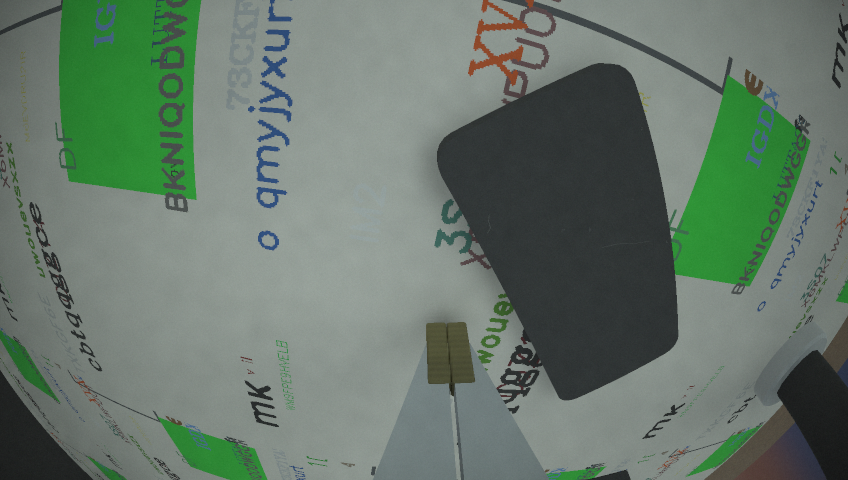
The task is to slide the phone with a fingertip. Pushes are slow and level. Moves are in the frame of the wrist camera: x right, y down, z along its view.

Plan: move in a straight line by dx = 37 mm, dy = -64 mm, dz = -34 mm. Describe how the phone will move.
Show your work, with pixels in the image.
The push goes from [445, 330] to [564, 156].
In the image, it goes mostly up.
The center of mass is at [594, 272].
The push's line passes left of the center of mass.
Pushing up, left of the center of mass, turns it clockwise.
Answer: It slides, and turns clockwise by about 30° (seen from above).
